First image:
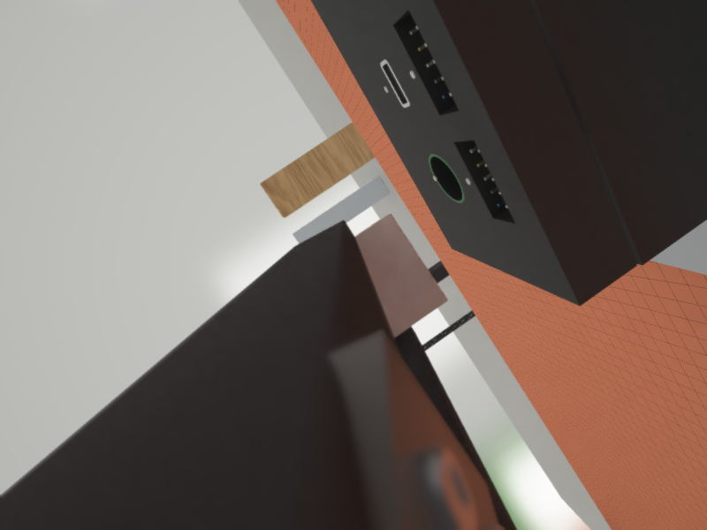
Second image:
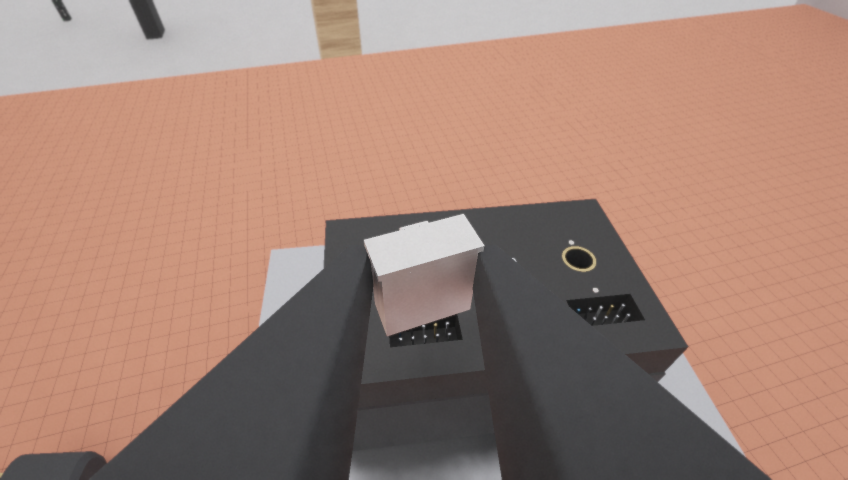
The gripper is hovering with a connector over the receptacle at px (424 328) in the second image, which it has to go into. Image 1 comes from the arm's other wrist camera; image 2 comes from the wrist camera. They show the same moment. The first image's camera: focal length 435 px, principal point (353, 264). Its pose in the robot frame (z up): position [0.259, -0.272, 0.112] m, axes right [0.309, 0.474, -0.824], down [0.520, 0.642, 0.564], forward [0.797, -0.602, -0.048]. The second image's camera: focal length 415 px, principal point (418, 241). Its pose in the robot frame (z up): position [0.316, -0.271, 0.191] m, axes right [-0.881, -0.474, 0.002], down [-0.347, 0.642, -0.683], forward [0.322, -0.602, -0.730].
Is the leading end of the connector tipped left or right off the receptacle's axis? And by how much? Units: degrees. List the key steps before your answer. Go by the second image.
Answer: Leading end at (422, 307)
20 mm back along its center line: (423, 260)
If it were straight, that would be at (423, 260)
The difference has a component of 0.3 px right
At about 4.13 px/mm, that's 0.3 / 4.13 = 0.1 mm
Its tail end leans asin(0.1 / 20) = 0° that way
=> 0°
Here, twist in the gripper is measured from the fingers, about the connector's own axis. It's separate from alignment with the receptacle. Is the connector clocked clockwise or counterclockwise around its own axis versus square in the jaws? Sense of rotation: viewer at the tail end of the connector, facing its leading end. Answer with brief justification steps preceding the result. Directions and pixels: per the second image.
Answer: Across its leading end, its midline runs from (380, 320) to (461, 294)
Square in the fingers, that would run from (379, 307) to (465, 307)
So it's rolled about 21° counterclockwise
=> Counterclockwise
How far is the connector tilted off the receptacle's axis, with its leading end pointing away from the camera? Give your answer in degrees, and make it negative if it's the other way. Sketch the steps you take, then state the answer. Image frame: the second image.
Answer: Leading end at (422, 307)
20 mm back along its center line: (423, 260)
If it were straight, that would be at (423, 260)
The difference has a component of 0.1 px toward the camera
At about 3.14 px/mm, that's 0.1 / 3.14 = 0.0 mm
Its tail end leans asin(0.0 / 20) = 0° that way
=> 0
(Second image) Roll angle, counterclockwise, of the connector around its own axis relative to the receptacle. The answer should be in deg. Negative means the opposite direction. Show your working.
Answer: Across its leading end, its midline runs from (380, 320) to (461, 294)
Matched to the receptacle, that would run from (379, 311) to (464, 303)
So it's rolled about 14° counterclockwise
=> 14
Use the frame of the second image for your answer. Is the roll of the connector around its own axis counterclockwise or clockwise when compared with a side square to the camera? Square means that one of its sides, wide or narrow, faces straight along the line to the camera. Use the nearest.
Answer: Counterclockwise
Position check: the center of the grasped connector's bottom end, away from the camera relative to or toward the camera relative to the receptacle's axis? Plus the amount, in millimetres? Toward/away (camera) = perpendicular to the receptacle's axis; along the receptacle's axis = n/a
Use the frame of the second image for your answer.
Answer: Toward, 10.0 mm
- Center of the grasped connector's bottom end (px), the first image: (414, 256)
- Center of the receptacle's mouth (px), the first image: (484, 182)
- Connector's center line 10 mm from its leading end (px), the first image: (380, 280)
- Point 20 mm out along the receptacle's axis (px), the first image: (421, 225)
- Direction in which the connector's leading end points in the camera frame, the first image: [0.83, -0.56, 0.05]
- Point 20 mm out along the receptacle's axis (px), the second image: (425, 294)
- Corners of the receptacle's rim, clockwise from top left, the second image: (387, 318), (456, 311), (462, 339), (390, 347)
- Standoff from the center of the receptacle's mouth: 27.8 mm
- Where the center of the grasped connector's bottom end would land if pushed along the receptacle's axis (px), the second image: (421, 355)
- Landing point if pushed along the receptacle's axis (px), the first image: (508, 192)
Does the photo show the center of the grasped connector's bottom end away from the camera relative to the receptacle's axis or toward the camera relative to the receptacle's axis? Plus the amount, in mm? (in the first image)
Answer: Toward, 8.4 mm
